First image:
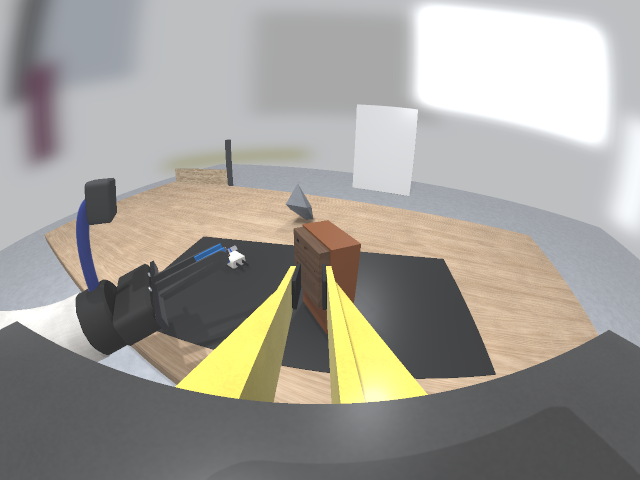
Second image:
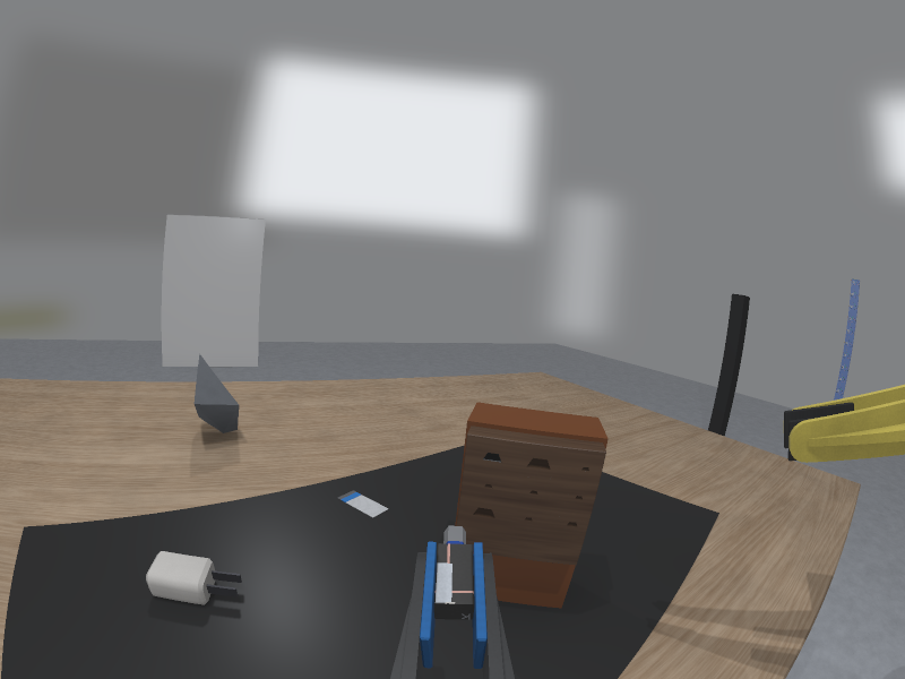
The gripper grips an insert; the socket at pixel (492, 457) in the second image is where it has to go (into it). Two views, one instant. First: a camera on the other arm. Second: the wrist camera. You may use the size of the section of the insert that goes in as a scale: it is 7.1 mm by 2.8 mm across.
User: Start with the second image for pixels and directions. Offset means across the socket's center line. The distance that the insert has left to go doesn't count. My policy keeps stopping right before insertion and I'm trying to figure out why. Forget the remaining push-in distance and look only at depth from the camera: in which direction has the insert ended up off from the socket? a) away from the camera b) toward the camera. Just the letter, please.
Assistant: b

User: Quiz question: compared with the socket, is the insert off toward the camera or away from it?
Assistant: Toward it

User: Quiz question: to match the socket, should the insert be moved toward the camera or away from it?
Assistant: Away from it

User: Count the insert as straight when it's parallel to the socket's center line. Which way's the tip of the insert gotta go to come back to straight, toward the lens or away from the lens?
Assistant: Away

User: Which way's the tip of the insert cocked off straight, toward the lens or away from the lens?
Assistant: Toward

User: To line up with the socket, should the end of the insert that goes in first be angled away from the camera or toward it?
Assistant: away

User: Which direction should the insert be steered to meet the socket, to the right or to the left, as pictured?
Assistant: It should be steered to the right.

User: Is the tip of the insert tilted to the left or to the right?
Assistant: The tip is tilted to the left.

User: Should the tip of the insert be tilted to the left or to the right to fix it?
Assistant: The tip should be tilted to the right.
